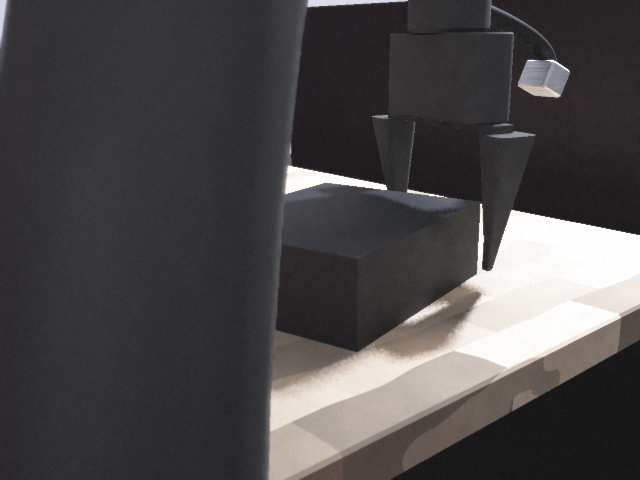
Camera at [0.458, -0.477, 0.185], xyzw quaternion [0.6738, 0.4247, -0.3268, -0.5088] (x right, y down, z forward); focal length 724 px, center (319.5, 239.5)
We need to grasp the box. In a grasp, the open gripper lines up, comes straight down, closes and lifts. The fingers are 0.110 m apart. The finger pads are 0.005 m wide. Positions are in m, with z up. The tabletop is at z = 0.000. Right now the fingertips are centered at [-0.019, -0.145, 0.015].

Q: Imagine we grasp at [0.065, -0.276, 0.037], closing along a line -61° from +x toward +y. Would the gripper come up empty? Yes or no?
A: Yes

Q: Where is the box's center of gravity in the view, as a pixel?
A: [338, 251]
